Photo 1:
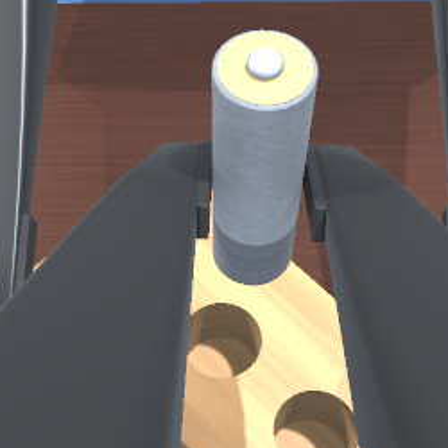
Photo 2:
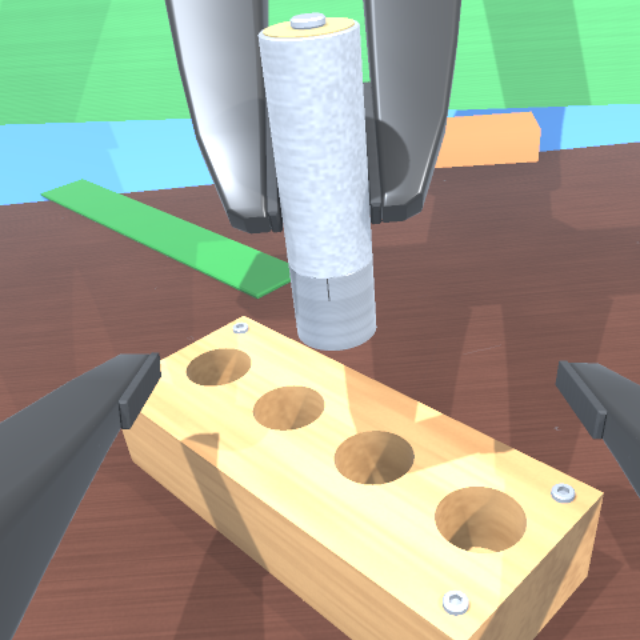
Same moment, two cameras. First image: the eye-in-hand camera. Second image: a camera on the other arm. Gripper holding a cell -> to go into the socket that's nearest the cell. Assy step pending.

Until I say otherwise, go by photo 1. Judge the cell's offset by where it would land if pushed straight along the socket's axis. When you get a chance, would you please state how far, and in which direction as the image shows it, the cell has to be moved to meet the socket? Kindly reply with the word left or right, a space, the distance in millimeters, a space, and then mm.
left 5.1 mm

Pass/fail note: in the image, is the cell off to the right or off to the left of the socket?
Off to the right

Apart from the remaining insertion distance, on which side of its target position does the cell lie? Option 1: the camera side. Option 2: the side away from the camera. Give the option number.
2
